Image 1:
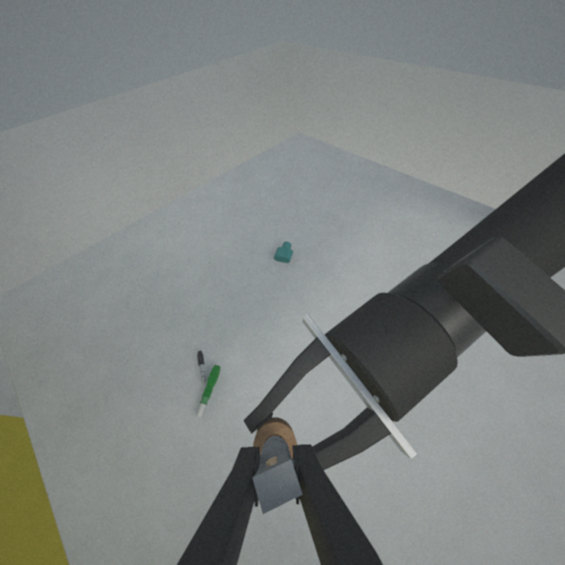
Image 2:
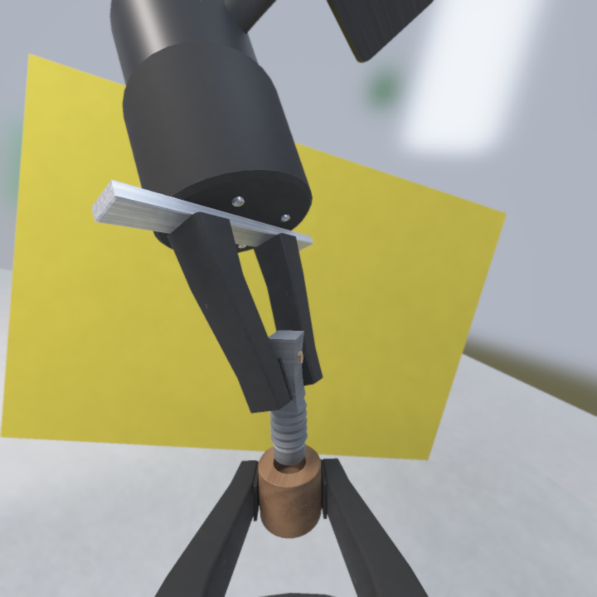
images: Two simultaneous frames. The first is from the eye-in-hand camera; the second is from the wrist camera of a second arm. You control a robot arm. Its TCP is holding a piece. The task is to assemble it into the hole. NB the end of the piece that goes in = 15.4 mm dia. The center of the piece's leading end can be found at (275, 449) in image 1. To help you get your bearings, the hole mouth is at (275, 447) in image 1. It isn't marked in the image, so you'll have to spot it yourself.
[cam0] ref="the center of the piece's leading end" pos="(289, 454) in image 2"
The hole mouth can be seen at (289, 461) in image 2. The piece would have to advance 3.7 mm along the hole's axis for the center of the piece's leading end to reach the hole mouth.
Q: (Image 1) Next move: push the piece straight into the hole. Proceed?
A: Yes. It's lined up and straight, so slide it straight in.
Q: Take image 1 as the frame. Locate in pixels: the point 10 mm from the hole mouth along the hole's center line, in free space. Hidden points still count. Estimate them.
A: (275, 452)
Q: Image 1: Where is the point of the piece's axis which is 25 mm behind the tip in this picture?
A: (275, 461)
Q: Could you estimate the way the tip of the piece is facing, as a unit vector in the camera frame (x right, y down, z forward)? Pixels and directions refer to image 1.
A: [-0.04, 0.37, 0.93]
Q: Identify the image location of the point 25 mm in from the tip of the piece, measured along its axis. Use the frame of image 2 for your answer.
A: (288, 404)
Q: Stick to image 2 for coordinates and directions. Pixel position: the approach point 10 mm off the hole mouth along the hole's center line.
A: (289, 441)
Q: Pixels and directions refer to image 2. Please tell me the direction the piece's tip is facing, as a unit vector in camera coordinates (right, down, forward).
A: [0.03, 1.00, 0.08]
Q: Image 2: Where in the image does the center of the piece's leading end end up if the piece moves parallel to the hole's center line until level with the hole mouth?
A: (289, 461)
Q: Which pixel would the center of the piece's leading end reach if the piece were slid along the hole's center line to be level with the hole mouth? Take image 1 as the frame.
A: (275, 447)
